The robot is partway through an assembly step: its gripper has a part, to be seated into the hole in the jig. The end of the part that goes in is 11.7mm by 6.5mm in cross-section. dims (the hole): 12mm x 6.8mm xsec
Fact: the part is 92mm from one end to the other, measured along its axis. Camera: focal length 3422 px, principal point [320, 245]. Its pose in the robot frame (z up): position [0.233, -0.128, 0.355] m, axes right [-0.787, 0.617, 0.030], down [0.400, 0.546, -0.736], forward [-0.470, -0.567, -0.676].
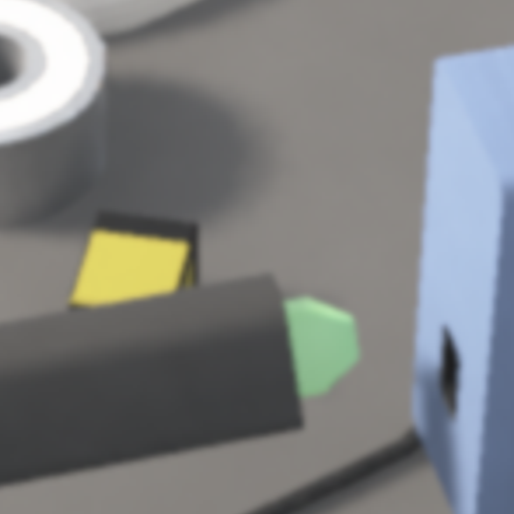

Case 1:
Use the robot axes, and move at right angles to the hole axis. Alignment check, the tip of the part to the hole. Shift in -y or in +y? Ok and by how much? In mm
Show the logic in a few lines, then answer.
Move down in the image ≈ 6.6 mm, along [0.27, 0.67, -0.69]
Move away from the camera ≈ -6.5 mm, along [-0.26, -0.64, -0.72]
y: 6.6 × 0.67 + -6.5 × -0.64 = 8.6 mm
So: +y, 8.6 mm

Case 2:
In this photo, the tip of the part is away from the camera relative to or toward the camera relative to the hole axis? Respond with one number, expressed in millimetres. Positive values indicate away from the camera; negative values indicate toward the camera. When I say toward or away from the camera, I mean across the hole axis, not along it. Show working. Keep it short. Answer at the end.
Tip at [355, 337], hole at [449, 373]
Gap along the axis ≈ 9.9 mm
Pushed straight in, it lands at [428, 324]
Its miss has a component of 12.6 px away from the camera
Scale that way ≈ 1.95 px/mm
Offset = 12.6 / 1.95 = 6.5 mm
So: 6.5

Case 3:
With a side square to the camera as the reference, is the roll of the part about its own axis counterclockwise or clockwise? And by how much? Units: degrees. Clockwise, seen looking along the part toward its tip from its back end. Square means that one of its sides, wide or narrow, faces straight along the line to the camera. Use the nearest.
clockwise, 20 degrees

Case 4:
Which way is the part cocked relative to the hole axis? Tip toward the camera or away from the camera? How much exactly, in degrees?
toward, 7 degrees

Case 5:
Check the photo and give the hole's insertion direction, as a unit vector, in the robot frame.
[-0.93, 0.38, 0.00]

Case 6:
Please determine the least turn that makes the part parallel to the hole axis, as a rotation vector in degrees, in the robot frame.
[-2, -5, 5]

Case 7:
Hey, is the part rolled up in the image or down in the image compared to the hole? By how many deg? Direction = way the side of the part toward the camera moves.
up, 25 degrees

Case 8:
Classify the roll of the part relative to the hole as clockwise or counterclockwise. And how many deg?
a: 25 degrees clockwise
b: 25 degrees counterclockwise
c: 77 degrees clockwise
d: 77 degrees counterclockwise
b
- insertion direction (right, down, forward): [0.96, -0.17, 0.22]
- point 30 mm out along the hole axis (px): [221, 414]
